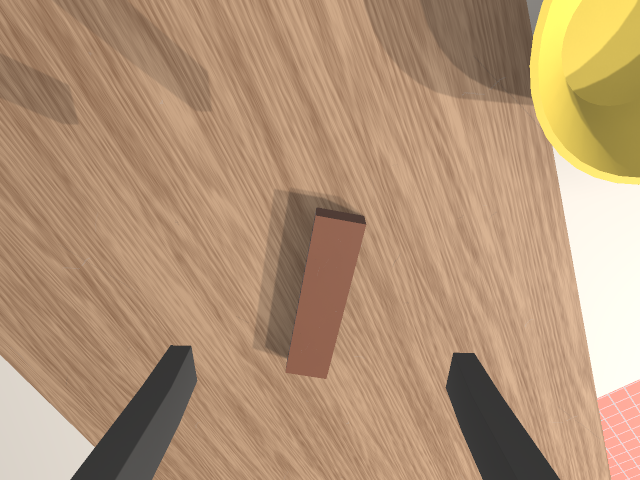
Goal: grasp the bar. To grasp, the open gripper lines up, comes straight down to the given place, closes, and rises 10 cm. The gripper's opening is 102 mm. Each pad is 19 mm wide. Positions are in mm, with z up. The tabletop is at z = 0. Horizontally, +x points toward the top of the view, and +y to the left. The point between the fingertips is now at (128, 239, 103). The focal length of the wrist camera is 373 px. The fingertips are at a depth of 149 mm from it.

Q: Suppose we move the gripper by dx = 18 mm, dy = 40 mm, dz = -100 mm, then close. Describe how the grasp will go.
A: A finger hits the bar on the way in.

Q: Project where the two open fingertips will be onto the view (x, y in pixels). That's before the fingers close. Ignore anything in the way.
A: (178, 225) and (341, 228)

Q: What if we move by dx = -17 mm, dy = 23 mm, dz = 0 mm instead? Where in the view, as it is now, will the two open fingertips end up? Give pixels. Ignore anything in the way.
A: (146, 393) and (388, 399)

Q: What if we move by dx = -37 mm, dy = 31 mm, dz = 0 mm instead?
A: (136, 426) and (366, 432)

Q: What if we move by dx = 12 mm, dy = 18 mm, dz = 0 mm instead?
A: (142, 339) and (405, 346)

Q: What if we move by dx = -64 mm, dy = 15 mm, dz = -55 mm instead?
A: (214, 377) and (382, 381)

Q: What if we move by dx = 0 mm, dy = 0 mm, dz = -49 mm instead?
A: (225, 295) and (421, 300)

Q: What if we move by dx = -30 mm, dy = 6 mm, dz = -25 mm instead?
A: (207, 372) and (413, 377)

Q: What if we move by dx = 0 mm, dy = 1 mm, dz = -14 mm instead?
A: (202, 341) and (437, 347)
